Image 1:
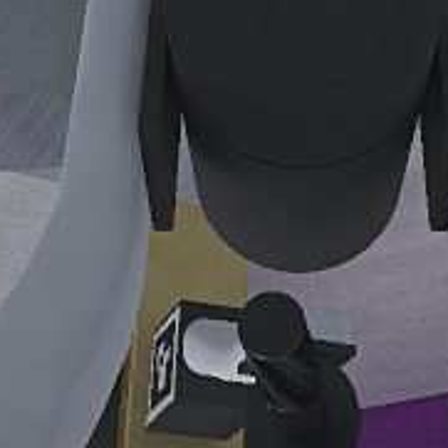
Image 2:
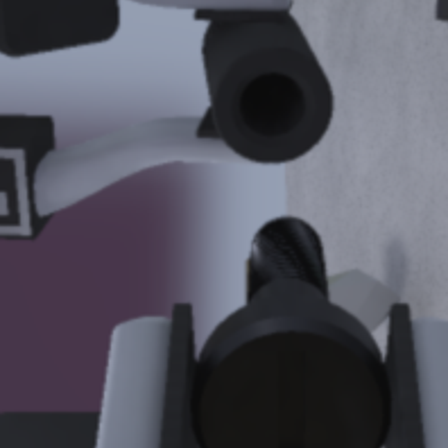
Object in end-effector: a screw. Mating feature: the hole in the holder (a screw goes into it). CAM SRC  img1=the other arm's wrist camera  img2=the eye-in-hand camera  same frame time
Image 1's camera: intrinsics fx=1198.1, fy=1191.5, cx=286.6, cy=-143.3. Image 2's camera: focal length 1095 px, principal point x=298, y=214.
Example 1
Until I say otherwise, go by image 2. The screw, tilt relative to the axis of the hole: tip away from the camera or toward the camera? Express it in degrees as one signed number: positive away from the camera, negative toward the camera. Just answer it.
8
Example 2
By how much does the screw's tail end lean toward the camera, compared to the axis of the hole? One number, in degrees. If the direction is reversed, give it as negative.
8
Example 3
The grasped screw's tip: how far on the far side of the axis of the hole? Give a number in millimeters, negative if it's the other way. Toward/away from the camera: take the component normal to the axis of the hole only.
1.8
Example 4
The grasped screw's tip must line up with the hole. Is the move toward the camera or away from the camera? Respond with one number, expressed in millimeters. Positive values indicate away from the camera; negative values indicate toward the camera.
-1.8
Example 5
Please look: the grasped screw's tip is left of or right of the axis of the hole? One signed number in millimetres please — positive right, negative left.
-3.6
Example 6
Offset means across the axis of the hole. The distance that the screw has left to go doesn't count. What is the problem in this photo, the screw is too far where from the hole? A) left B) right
A
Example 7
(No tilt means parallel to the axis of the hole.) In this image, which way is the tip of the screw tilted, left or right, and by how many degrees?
Right, 4 degrees
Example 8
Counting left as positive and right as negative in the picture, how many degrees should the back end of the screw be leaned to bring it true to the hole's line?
-4°
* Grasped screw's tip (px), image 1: x=271, y=324
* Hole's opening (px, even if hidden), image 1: x=298, y=169
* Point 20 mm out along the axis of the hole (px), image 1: x=296, y=240
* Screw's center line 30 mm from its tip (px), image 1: x=299, y=404
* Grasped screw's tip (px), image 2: x=286, y=249
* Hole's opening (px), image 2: x=273, y=107
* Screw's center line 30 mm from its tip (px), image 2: x=290, y=365
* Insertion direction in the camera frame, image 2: [-0.13, -0.39, 0.91]
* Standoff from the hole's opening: 41.7 mm
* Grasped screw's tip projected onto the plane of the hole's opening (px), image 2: x=252, y=126
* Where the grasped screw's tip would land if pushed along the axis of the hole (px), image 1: x=265, y=203
